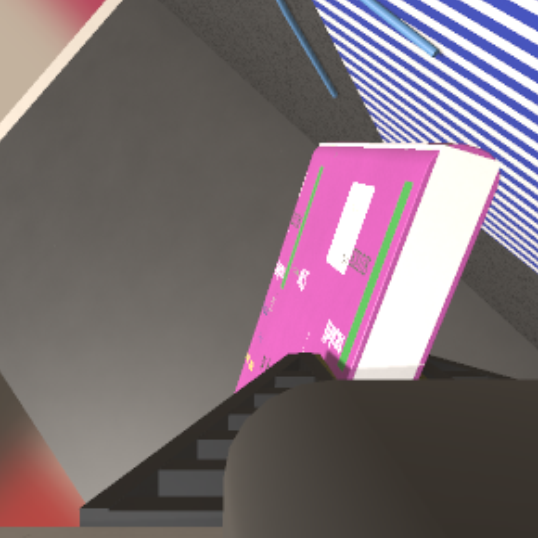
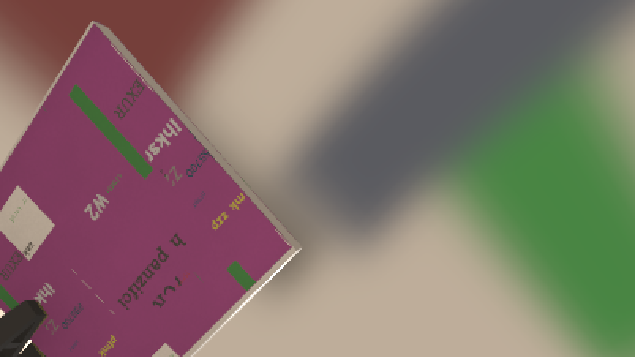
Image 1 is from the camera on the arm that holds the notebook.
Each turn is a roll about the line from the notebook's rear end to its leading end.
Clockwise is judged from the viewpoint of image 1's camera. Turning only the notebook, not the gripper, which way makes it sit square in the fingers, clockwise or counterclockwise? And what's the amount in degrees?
Counterclockwise, 16°

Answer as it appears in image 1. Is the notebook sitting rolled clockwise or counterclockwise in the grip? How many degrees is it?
Clockwise, 16°

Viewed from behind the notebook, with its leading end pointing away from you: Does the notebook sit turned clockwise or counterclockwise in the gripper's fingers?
Clockwise

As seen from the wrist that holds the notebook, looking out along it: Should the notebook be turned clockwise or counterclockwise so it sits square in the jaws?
Counterclockwise
